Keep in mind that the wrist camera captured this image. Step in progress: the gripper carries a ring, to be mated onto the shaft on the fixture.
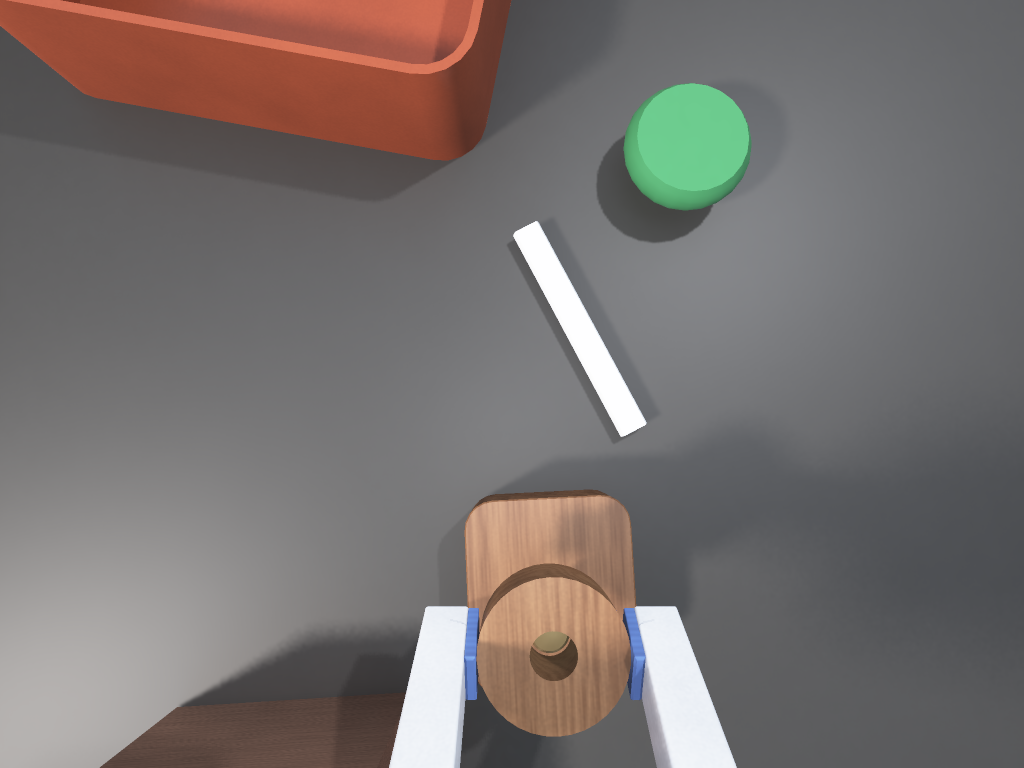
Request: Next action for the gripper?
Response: It's lined up and straight, so guide it straight on.

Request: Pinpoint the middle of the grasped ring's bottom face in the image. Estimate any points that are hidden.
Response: (549,633)

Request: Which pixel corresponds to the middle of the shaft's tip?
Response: (549,632)

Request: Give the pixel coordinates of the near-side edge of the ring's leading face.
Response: (536,564)

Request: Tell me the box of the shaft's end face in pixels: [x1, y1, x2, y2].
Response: [531, 614, 567, 651]

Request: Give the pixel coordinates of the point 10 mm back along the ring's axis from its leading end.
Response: (552,647)

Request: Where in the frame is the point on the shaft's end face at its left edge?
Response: (531,636)

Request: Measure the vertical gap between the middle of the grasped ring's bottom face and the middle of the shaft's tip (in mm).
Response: 0

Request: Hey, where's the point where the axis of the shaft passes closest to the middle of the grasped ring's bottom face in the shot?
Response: (549,632)

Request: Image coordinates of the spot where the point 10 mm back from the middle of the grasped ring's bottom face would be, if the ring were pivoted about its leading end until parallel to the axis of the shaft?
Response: (552,647)

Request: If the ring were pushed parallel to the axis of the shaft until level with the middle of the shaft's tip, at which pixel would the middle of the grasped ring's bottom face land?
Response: (549,633)
